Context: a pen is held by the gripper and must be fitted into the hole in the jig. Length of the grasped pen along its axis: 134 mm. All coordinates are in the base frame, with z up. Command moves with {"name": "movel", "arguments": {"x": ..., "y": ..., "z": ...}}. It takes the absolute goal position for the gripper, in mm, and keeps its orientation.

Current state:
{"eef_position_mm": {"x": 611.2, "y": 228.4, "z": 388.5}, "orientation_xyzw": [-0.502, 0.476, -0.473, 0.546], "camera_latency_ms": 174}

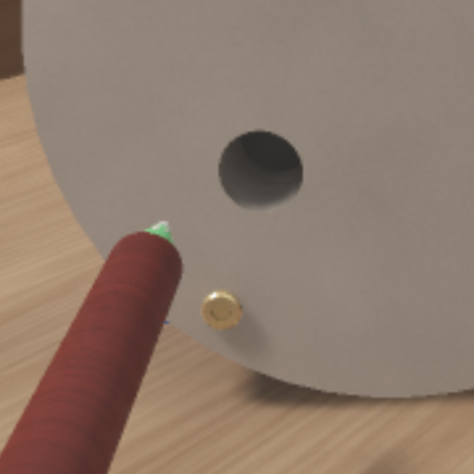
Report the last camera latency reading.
174 ms
